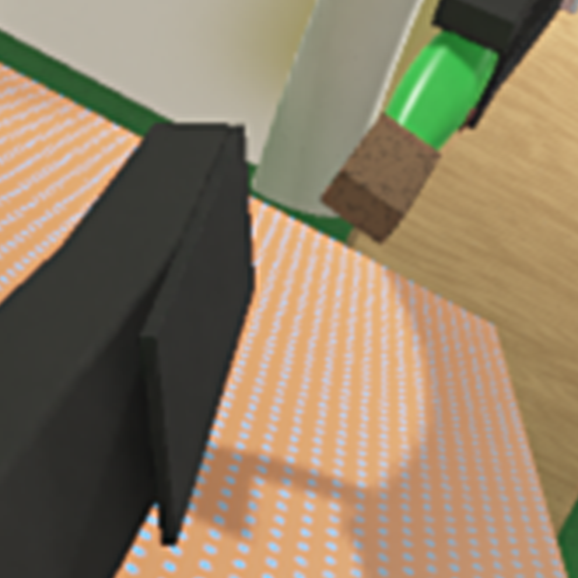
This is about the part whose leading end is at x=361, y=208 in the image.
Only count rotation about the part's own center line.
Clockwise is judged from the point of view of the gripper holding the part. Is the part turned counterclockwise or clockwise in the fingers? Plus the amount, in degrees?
14° counterclockwise
